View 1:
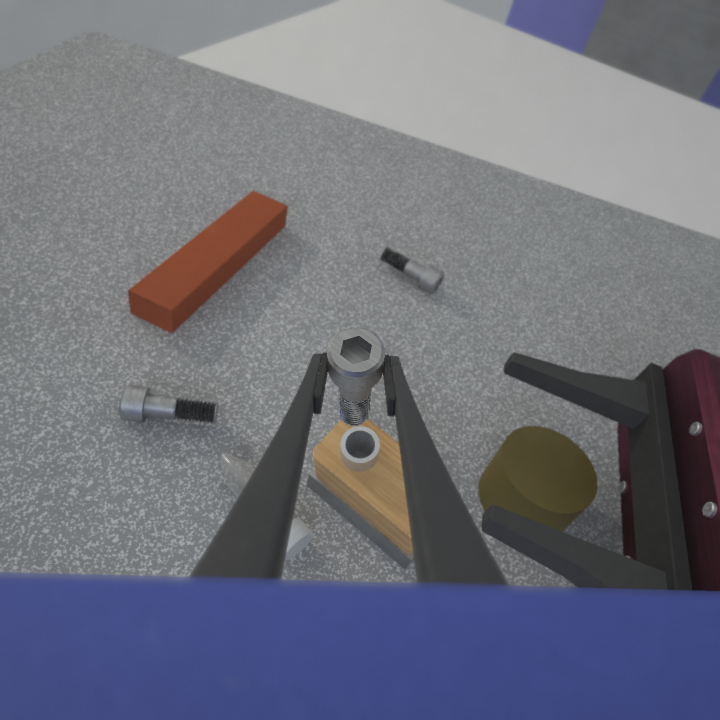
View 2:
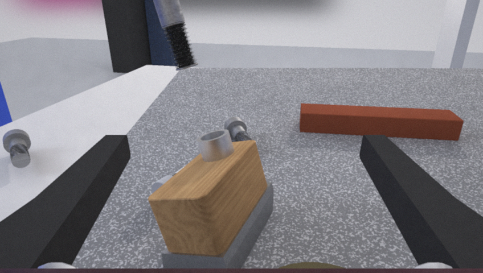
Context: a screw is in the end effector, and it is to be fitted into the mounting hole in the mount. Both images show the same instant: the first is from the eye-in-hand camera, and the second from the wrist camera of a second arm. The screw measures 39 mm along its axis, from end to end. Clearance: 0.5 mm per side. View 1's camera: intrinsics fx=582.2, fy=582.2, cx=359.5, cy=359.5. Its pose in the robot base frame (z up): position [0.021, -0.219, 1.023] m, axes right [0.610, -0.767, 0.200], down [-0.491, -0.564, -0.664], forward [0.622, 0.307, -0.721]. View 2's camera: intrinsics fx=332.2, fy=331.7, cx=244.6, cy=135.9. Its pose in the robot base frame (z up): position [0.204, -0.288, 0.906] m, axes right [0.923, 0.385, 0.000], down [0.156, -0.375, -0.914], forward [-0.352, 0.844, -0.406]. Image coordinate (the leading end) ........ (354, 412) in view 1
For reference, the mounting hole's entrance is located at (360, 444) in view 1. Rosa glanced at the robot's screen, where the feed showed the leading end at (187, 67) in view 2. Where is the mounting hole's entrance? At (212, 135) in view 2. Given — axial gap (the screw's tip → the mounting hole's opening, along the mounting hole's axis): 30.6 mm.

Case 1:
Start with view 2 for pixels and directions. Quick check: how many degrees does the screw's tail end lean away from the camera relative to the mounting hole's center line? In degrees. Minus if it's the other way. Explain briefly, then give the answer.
If it were straight, the screw would be seen about 87° from end-on
It's seen about 87° from end-on
Its tail end leans 87 - 87 = 0°
=> 0
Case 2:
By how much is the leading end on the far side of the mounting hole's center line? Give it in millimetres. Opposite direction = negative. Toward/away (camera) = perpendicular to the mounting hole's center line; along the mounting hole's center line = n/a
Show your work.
View 2: leading end at (187, 67), mounting hole at (212, 135)
View 1: leading end at (354, 412), mounting hole at (360, 444)
Let g be the gap along the axis, d the offset away from view 2's camera, and s the offset to the right in view 2
s ≈ -1.7 mm
In view 2 it looks 30.2 mm out along the axis: 0.96 g + 0.26 d = 30.2
In view 1 it looks -2.5 mm across the axis (right is positive): -1.0 d + 0.05 s = -2.5
Solving: g = 30.8 mm, d = 2.4 mm
=> 2.4
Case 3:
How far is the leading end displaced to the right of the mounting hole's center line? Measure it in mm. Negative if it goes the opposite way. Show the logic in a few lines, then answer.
Leading end at (187, 67), mounting hole at (212, 135)
Gap along the axis ≈ 30.6 mm
Pushed straight in, it lands at (208, 135)
Its miss has a component of 3.9 px to the left
Scale that way ≈ 2.28 px/mm
Offset = 3.9 / 2.28 = 1.7 mm
=> -1.7
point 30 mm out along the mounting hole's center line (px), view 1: (362, 409)
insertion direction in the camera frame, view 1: [-0.02, 0.50, 0.87]
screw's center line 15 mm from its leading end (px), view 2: (175, 31)
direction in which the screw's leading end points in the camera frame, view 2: [0.26, 0.92, 0.29]
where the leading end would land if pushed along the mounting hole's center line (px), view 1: (353, 447)
